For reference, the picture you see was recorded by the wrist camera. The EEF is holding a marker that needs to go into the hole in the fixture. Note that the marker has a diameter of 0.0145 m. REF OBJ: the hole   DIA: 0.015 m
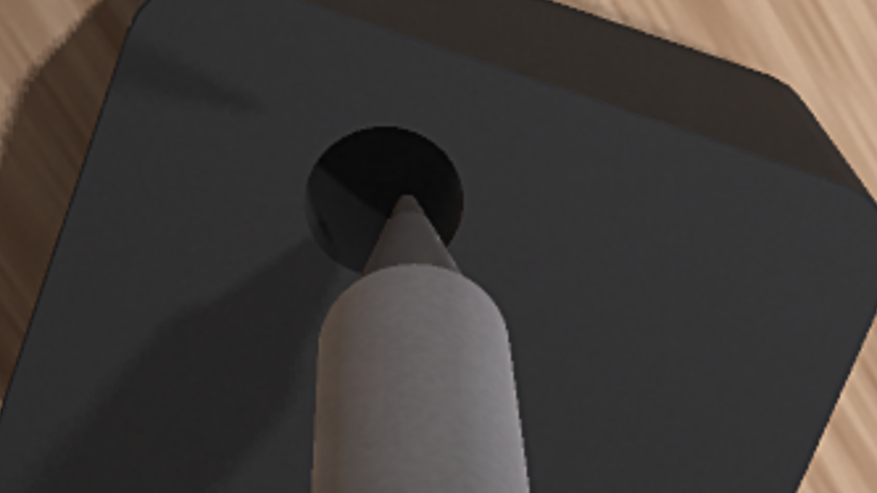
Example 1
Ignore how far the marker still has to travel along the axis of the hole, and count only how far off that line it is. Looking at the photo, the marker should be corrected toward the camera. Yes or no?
No
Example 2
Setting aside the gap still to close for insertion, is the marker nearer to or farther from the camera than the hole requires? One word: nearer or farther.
nearer
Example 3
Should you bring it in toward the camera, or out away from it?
Out away from it
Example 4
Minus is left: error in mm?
2.1 mm
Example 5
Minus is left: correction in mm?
-2.1 mm
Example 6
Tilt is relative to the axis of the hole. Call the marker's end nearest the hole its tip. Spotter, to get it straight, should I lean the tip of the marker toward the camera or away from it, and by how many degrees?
Away from the camera, 4°
